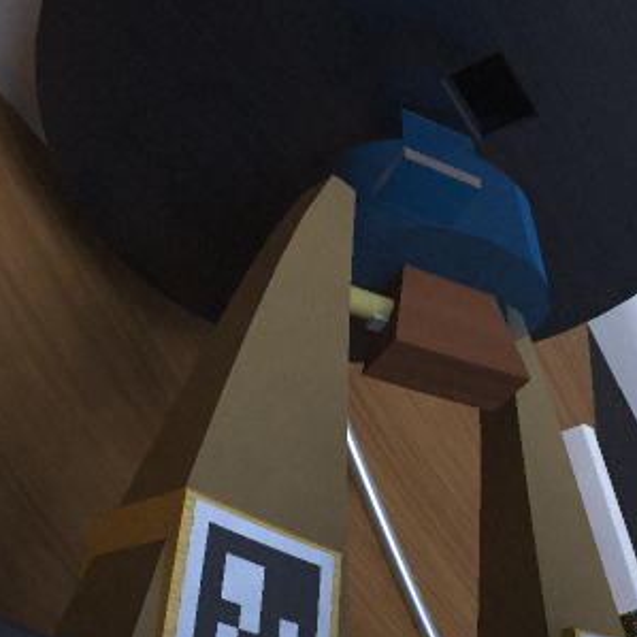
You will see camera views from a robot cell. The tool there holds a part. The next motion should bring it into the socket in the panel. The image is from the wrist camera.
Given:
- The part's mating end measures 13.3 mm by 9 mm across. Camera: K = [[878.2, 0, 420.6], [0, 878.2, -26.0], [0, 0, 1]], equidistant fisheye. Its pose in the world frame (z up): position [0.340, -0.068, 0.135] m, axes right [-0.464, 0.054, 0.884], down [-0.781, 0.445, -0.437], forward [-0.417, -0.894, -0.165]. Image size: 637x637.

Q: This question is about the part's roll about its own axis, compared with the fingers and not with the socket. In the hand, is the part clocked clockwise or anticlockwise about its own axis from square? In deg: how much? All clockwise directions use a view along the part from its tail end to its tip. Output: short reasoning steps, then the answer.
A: Across its tip, its midline runs from (388, 126) to (455, 155)
Square in the fingers, that would run from (396, 119) to (447, 163)
So it's rolled about 18° anticlockwise
=> 18 degrees anticlockwise

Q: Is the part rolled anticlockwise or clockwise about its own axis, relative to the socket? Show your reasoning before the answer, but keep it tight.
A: Across its tip, its midline runs from (388, 126) to (455, 155)
Matched to the socket, that would run from (403, 114) to (440, 167)
So it's rolled about 31° anticlockwise
=> anticlockwise

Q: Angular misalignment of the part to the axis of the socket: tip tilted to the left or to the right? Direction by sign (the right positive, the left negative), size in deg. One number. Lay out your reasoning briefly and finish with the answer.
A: Tip at (422, 141)
30 mm back along its center line: (437, 280)
If it were straight, that would be at (438, 280)
The difference has a component of 1.2 px to the left
At about 7.45 px/mm, that's 1.2 / 7.45 = 0.2 mm
Its tail end leans asin(0.2 / 30) = 0° that way
=> 0

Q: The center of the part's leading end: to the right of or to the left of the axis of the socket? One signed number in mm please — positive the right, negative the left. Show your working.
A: Tip at (422, 141), socket at (490, 98)
Gap along the axis ≈ 2.2 mm
Pushed straight in, it lands at (421, 133)
Its miss has a component of 73.8 px to the left
Scale that way ≈ 6.22 px/mm
Offset = 73.8 / 6.22 = 11.9 mm
=> -11.9

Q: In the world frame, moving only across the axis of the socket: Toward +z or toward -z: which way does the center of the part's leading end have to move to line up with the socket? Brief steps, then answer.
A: Move to the right ≈ 11.9 mm, along [-0.32, -0.01, 0.95]
Move further from the camera ≈ -4.6 mm, along [-0.95, -0.04, -0.32]
z: 11.9 × 0.95 + -4.6 × -0.32 = 12.8 mm
=> +z

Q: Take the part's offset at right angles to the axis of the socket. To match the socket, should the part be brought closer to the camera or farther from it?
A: Closer

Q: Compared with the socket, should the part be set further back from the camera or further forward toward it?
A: Further forward

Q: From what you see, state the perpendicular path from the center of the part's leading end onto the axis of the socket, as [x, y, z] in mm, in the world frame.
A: [0.6, 0.0, 12.7]

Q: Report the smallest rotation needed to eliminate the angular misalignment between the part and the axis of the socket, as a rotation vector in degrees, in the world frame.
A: [0, 0, 0]

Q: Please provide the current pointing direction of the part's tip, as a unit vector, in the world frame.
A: [0.03, -1.00, 0.00]
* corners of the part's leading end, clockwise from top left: (402, 108), (469, 138), (441, 173), (374, 145)
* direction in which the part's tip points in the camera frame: [-0.06, -0.47, 0.88]
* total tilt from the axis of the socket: 0 degrees
